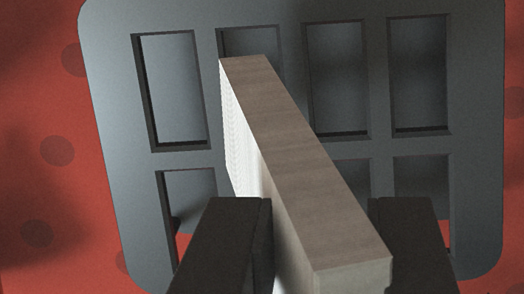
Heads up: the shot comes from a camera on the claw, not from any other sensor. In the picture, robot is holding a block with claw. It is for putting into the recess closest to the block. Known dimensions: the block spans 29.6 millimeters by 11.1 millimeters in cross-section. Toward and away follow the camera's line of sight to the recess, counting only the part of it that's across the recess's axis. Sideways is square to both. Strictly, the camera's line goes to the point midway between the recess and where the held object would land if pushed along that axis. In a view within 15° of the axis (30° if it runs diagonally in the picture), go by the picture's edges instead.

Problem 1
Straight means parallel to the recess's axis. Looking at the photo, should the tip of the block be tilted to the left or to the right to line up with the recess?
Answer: To the right.

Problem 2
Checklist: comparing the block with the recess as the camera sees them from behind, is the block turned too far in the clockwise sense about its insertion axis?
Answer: Yes

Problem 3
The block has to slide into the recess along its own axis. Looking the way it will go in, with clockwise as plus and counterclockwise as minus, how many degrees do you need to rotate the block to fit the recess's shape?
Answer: -4°

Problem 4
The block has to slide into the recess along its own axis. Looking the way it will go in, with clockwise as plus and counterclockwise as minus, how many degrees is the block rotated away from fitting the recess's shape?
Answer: +4°

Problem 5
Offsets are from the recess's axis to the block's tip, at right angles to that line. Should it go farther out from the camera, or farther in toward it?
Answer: Farther out from the camera, 0.9 mm.

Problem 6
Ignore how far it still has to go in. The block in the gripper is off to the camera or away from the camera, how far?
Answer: To the camera, 0.9 mm.
